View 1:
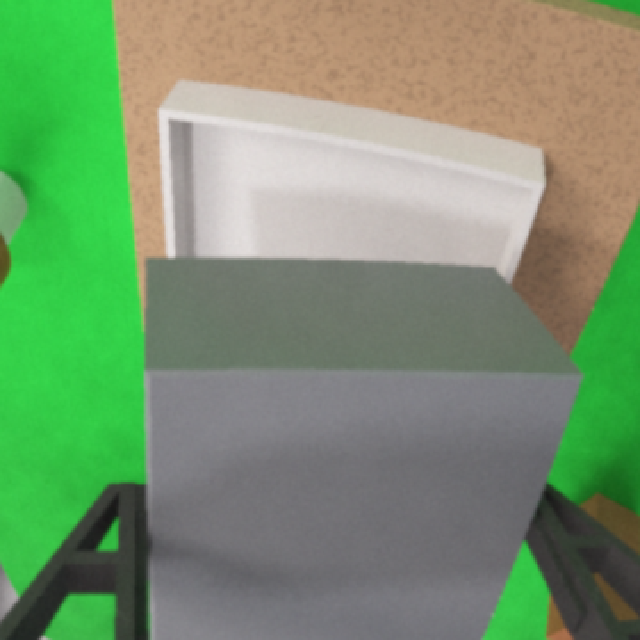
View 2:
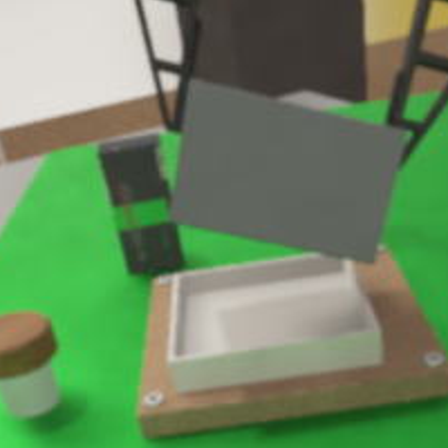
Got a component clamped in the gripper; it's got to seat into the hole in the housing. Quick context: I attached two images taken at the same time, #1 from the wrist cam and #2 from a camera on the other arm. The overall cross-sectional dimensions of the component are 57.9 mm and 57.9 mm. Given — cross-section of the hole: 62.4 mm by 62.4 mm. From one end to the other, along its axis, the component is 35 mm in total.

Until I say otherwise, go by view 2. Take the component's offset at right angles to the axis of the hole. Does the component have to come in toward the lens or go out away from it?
out
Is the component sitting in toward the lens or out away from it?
in
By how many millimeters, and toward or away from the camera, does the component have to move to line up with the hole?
8.0 mm away from the camera.
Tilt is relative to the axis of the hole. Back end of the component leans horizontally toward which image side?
Right
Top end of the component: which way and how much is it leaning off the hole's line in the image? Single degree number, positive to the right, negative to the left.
19°
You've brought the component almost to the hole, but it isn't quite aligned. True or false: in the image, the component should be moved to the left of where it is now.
True
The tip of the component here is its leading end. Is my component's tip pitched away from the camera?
No.
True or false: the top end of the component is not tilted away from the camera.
False
